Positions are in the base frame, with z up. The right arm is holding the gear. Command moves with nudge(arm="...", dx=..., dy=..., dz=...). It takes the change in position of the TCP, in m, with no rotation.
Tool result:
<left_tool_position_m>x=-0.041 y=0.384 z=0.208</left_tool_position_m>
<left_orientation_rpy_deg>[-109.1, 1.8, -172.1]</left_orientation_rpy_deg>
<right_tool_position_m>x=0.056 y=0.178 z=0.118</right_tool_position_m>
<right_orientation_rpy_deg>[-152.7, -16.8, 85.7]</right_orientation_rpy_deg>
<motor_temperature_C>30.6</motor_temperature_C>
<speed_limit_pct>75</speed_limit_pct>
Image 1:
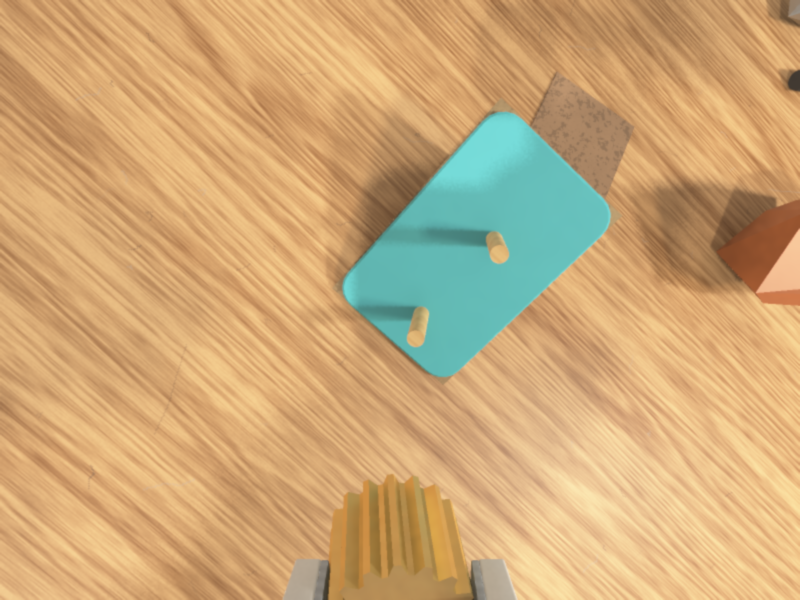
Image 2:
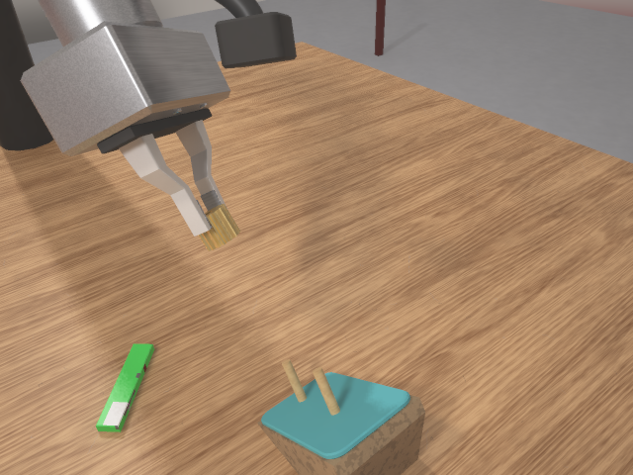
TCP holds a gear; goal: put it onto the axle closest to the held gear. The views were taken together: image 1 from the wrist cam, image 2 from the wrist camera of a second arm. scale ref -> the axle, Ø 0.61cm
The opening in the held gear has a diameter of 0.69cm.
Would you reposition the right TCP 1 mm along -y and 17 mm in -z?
nudge(arm="right", dx=0.000, dy=-0.001, dz=-0.017)
